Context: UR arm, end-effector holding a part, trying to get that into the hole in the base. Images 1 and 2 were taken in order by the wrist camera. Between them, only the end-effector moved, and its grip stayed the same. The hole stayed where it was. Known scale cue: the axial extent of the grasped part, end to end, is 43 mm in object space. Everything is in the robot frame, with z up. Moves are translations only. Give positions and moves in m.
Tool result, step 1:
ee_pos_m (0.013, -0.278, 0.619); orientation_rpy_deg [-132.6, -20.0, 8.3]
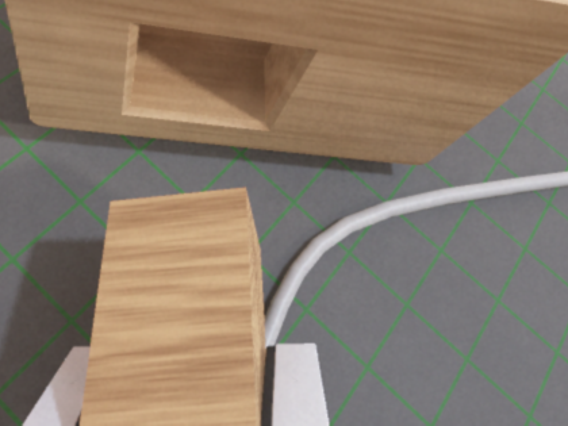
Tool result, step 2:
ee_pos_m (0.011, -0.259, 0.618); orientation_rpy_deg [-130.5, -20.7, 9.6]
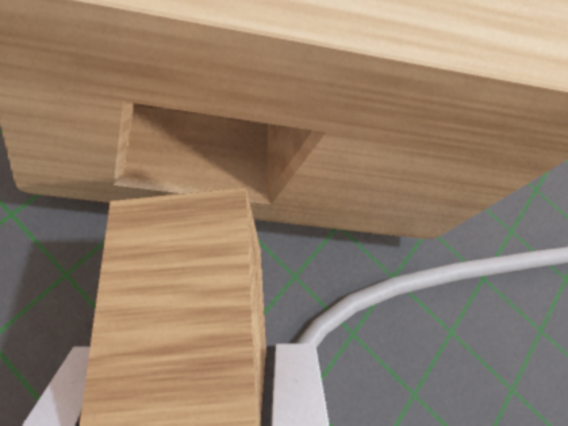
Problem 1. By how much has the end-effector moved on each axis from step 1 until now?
(-0.002, 0.019, -0.001)
